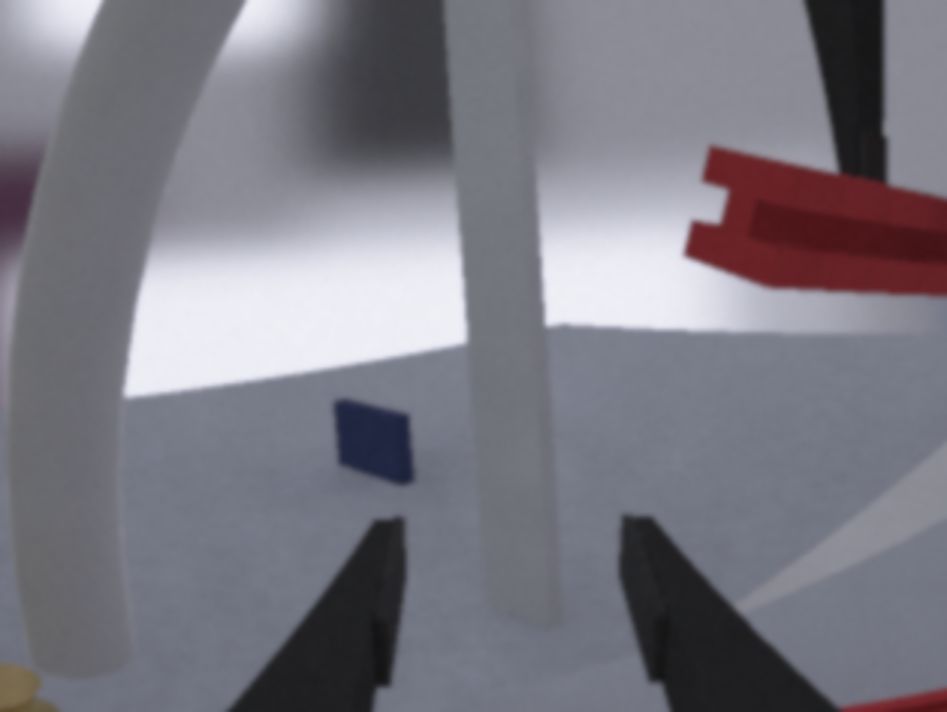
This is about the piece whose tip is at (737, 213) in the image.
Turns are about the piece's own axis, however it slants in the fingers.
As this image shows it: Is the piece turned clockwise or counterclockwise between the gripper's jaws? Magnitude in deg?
15° clockwise

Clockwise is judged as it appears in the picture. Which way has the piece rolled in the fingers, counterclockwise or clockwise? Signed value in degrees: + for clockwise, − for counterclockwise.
15
